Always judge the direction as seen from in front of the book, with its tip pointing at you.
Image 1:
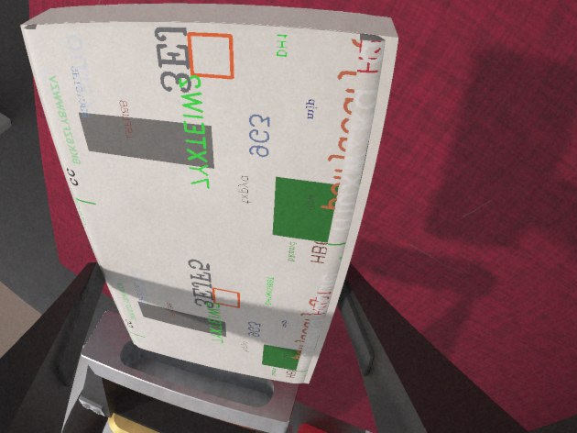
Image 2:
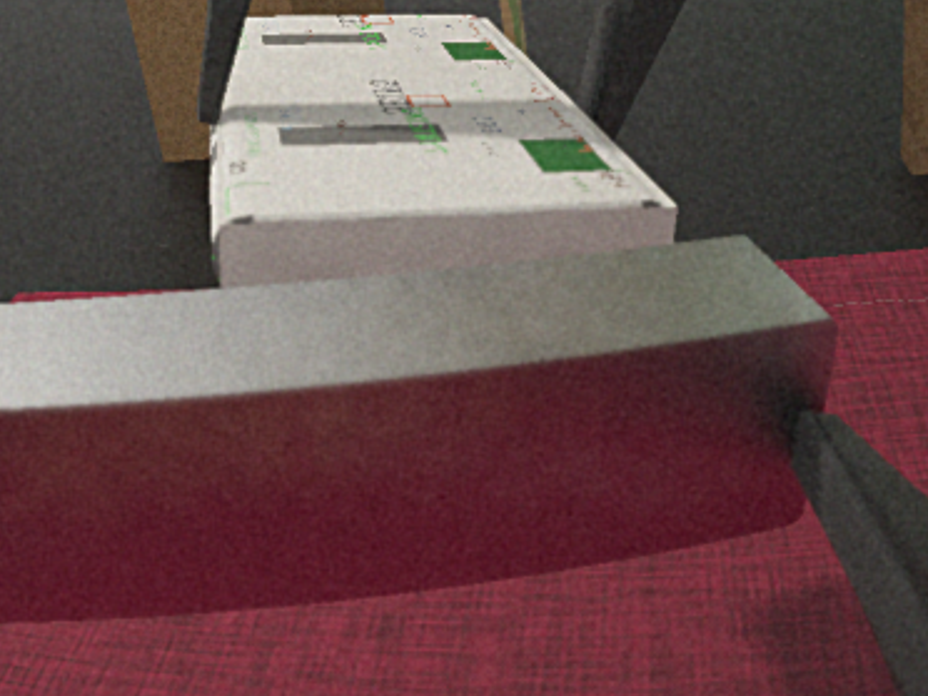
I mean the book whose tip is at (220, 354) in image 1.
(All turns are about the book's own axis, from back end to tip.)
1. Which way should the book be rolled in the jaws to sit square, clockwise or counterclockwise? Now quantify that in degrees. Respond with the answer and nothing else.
Clockwise, 17°
